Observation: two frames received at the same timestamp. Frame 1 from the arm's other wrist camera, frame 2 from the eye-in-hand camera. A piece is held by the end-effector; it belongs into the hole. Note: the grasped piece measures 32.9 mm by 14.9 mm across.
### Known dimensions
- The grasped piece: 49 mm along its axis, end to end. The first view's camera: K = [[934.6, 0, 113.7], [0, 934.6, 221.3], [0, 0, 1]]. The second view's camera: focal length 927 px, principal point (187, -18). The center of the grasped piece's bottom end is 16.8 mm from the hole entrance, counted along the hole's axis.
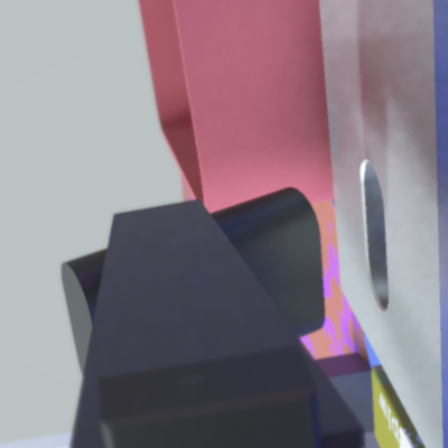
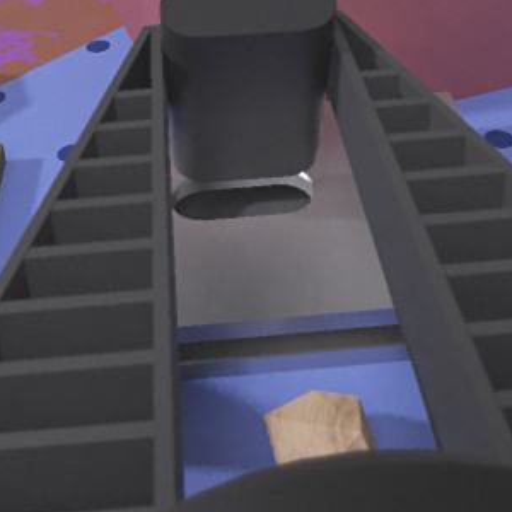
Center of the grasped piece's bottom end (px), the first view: (302, 260)
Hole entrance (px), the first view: (374, 236)
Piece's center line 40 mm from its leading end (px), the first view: (127, 324)
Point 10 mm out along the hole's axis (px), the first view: (327, 244)
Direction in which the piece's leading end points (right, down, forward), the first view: [0.91, -0.30, 0.29]
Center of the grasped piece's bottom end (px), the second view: (244, 150)
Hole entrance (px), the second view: (242, 193)
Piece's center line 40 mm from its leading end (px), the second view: (247, 35)
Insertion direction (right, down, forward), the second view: [0.07, 0.89, 0.44]
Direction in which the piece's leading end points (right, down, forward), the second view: [0.03, 0.68, 0.73]
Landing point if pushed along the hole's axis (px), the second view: (247, 209)
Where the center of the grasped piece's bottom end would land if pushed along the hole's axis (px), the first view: (382, 246)
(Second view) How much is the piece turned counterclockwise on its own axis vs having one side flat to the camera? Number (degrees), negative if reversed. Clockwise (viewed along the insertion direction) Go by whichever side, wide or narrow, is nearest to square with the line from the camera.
+7
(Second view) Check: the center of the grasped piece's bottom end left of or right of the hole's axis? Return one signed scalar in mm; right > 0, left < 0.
+1.1
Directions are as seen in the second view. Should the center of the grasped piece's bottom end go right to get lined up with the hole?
No
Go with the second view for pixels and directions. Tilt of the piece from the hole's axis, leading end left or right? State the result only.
Left
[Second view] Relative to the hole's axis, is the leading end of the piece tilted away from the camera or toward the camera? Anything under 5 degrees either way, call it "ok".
Away
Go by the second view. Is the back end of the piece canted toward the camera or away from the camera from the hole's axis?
Toward
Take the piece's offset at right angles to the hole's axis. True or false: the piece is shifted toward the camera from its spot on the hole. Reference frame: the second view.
True
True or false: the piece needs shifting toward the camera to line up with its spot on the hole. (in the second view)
False
